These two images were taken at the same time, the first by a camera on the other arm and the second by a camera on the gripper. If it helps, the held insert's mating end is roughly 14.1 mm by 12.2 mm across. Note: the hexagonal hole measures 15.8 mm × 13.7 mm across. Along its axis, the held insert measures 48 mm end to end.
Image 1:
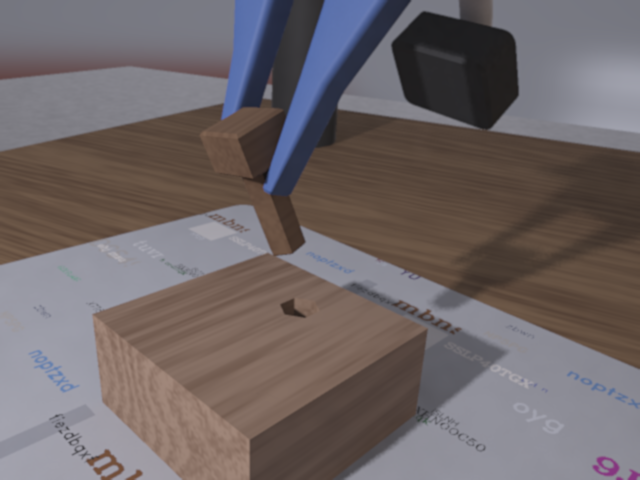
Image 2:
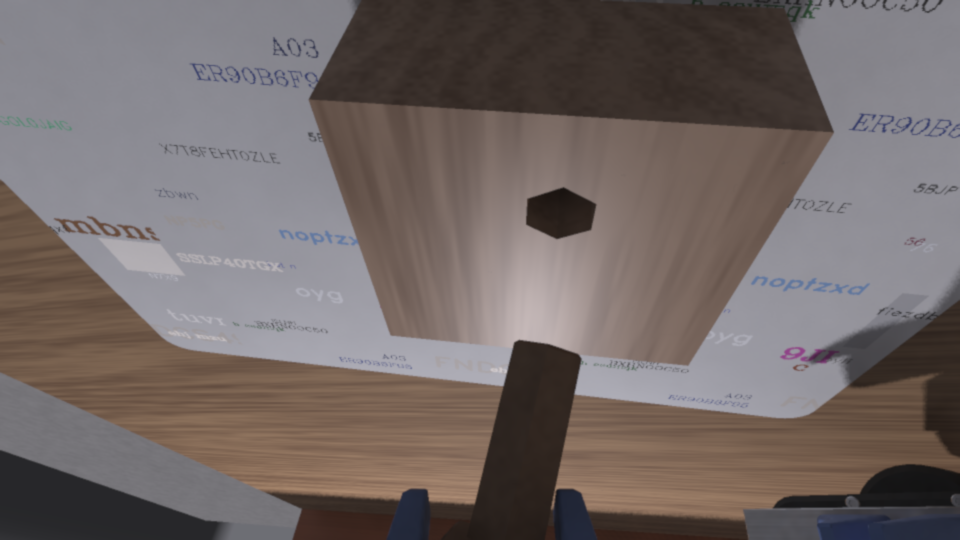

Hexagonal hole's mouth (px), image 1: (299, 307)
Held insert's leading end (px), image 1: (288, 246)
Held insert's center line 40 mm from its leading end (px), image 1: (249, 144)
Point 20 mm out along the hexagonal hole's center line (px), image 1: (301, 259)
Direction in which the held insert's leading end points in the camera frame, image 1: [0.28, 0.82, 0.50]
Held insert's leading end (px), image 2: (548, 349)
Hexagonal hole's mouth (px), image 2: (560, 214)
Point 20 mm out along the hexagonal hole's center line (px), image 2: (554, 296)
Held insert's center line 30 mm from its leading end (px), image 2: (509, 523)
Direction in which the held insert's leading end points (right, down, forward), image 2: [0.25, -0.93, 0.28]
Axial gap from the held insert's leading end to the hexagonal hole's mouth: 27.2 mm
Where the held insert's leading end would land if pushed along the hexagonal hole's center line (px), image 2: (555, 236)
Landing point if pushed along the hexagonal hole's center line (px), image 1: (285, 313)
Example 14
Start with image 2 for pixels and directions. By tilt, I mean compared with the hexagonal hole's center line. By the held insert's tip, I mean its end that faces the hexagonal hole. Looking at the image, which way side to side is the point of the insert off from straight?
Right
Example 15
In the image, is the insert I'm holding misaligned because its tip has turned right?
Yes
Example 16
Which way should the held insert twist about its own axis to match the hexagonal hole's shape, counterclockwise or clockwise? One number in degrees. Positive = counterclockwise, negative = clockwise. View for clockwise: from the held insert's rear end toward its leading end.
0
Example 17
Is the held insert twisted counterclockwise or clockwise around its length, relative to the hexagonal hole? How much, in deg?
0°
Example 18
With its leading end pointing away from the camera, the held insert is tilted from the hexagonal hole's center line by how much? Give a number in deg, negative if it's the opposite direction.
-19
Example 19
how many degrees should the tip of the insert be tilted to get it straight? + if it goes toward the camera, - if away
-19°
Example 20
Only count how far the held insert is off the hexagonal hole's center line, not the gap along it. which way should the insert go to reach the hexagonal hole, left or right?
right
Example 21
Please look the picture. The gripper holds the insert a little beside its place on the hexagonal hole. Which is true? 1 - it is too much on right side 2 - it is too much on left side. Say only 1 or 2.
2
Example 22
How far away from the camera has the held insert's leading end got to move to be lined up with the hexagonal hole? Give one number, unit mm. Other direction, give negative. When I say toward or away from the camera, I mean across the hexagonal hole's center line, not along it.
-6.8
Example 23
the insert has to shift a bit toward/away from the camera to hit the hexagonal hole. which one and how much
toward, 6.8 mm
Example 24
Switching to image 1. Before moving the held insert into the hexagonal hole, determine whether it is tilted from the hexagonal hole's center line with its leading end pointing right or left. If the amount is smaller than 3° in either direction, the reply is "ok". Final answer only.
Right
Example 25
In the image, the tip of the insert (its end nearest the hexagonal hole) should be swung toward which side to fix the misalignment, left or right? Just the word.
left
